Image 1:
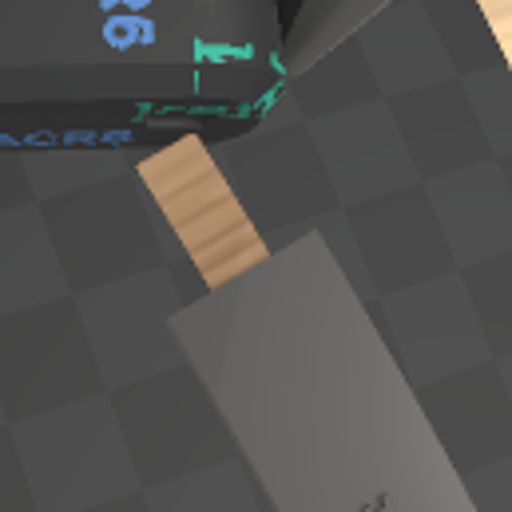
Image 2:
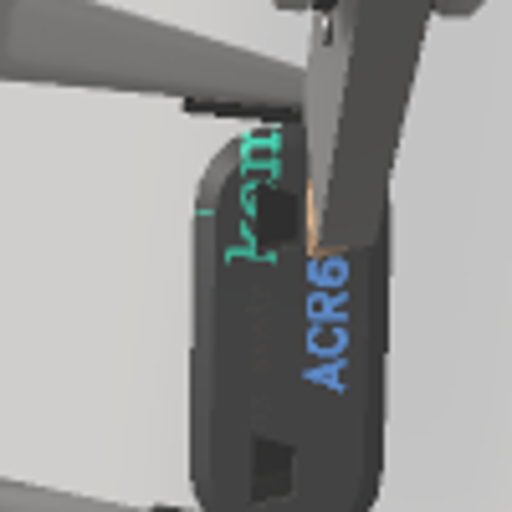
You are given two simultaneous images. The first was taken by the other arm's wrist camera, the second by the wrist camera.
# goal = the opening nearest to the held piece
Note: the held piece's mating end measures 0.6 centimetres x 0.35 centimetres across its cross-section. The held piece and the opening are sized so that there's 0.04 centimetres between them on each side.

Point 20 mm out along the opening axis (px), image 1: (194, 356)
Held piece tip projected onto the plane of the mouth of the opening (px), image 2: (326, 231)
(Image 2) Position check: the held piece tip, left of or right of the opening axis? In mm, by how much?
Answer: Right, 4.4 mm
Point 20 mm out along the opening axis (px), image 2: (281, 231)
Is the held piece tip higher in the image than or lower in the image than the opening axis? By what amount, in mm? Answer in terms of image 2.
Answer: Lower, 1.0 mm
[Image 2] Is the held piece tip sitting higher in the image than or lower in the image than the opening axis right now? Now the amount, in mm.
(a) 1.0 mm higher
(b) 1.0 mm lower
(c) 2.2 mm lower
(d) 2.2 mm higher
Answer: b
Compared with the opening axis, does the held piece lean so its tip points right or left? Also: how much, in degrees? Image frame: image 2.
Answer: Left, 2°
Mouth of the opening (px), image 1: (179, 119)
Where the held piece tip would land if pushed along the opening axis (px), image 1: (162, 134)
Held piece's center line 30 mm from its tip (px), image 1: (339, 448)
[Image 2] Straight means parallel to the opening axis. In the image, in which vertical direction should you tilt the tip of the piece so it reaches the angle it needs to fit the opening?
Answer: Up
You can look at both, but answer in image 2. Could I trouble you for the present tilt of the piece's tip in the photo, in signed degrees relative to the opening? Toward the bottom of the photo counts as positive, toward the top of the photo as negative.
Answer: +28°
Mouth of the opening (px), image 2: (280, 220)
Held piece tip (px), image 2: (327, 231)
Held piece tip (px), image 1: (163, 152)
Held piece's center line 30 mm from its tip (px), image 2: (356, 66)
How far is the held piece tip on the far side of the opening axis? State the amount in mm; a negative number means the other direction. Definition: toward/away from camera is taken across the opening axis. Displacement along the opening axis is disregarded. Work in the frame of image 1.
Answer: +4.3
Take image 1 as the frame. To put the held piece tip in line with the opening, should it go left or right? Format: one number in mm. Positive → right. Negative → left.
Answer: +1.6
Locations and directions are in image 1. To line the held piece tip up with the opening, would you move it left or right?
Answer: Right
